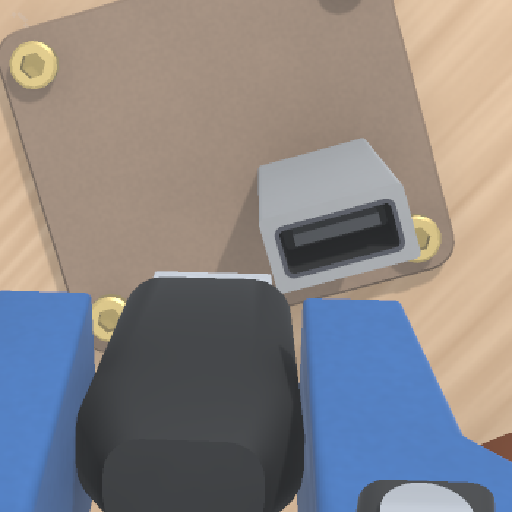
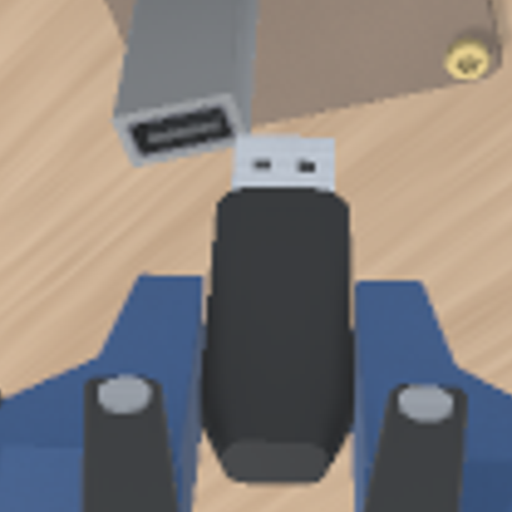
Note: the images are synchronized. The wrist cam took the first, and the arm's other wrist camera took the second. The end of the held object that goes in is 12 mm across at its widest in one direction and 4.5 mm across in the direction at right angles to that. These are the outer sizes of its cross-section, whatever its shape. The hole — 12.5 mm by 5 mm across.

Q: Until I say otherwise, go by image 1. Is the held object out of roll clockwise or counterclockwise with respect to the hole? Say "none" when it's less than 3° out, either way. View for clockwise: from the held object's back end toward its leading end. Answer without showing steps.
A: clockwise
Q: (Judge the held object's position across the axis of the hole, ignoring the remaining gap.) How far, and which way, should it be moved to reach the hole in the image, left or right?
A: 13.5 mm right
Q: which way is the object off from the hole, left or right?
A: left
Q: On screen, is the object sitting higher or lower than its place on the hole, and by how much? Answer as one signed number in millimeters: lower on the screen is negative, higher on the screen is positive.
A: -4.1 mm
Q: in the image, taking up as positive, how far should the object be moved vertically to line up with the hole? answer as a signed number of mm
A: +4.1 mm
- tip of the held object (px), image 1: (212, 293)
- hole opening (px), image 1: (339, 238)
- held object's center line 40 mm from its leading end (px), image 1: (189, 448)
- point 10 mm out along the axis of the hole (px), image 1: (347, 259)
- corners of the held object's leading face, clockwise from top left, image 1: (154, 270), (271, 273), (270, 316), (154, 312)
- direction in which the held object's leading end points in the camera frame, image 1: [0.07, -0.15, 0.99]
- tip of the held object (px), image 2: (285, 149)
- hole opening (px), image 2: (180, 131)
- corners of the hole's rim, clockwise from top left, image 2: (128, 126), (221, 106), (232, 136), (141, 155)
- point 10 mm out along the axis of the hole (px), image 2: (174, 182)
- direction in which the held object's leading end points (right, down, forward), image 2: [0.03, -0.57, 0.82]
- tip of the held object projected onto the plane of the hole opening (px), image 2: (286, 107)
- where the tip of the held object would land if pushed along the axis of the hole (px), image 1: (215, 273)
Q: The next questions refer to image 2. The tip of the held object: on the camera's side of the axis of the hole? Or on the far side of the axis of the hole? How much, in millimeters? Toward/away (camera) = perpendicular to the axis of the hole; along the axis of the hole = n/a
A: camera's side, 5.2 mm
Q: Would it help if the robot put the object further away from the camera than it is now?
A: Yes
